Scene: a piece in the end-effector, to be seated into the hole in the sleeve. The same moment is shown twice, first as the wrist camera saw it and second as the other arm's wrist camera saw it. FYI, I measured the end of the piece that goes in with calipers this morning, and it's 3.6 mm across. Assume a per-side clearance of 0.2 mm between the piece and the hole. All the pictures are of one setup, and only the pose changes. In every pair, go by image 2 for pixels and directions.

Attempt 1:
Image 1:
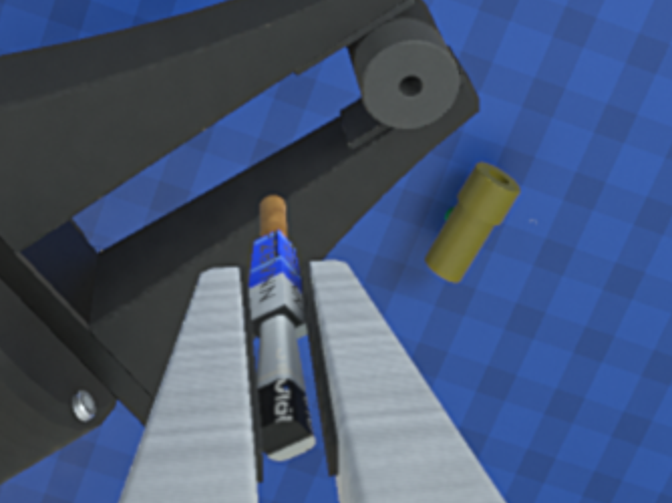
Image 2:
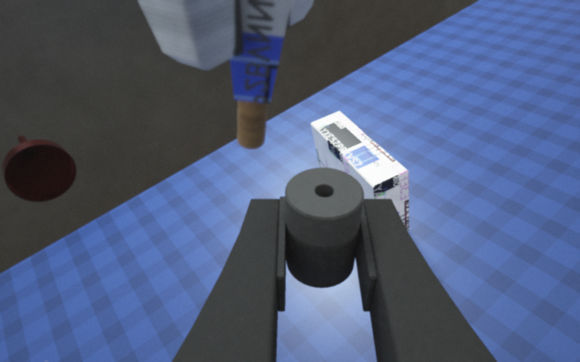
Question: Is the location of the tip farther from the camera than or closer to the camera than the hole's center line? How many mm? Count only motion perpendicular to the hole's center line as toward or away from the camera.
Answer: closer, 22.7 mm
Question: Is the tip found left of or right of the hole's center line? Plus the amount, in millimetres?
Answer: left, 11.8 mm
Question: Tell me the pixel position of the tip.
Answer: [250, 140]

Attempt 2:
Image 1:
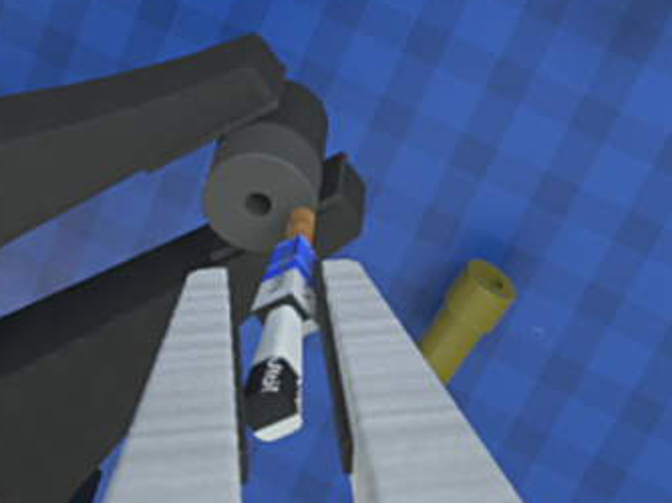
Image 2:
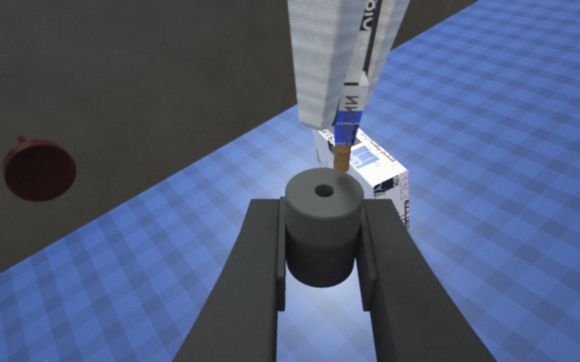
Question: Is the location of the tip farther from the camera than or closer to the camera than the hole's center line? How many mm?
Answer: farther, 5.9 mm
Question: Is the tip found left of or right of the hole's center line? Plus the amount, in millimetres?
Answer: right, 3.2 mm
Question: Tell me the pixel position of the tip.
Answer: [341, 168]
